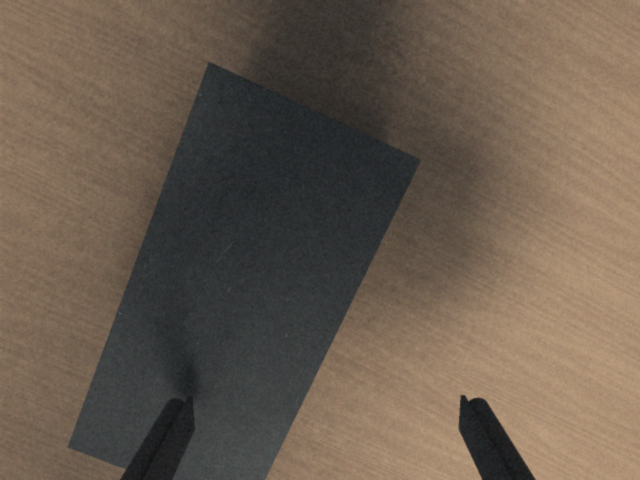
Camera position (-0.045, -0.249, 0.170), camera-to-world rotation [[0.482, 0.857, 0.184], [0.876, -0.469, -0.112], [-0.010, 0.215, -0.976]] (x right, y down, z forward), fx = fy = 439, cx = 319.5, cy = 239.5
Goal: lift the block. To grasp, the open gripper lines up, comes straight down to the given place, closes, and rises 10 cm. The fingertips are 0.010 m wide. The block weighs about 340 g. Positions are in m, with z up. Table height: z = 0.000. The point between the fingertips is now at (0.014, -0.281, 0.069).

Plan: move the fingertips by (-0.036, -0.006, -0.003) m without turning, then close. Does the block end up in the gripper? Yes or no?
No
